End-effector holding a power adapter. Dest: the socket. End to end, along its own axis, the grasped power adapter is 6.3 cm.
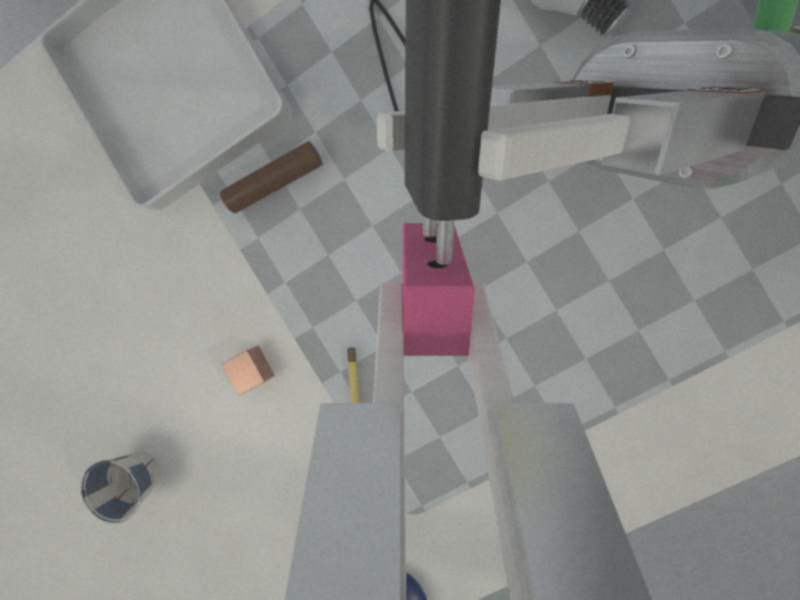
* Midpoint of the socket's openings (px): x=435, y=251
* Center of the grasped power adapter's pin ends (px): x=436, y=247
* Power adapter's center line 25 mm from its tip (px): x=440, y=162
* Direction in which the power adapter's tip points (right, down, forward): [0.00, 0.85, 0.53]
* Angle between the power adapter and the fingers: 91°
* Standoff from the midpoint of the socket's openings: 2.1 mm
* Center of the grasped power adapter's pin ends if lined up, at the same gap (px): x=435, y=244
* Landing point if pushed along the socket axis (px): x=435, y=254
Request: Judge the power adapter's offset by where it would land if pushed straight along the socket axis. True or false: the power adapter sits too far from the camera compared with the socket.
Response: False
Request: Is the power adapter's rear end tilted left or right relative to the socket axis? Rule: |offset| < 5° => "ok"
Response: ok
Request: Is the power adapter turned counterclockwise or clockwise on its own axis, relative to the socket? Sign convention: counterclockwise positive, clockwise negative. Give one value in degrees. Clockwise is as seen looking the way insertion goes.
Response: 9
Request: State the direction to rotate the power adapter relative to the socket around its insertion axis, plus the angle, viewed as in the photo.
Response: clockwise, 9°
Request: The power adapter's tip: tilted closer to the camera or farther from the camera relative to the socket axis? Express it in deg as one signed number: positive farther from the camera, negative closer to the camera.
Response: 3
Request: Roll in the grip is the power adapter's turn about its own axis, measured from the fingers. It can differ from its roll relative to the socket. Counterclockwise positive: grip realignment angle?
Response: +28°
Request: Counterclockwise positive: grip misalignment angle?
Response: -28°
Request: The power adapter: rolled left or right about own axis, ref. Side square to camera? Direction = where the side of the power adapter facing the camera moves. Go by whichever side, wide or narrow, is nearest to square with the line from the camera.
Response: Right
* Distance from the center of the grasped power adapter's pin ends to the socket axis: 2.4 mm
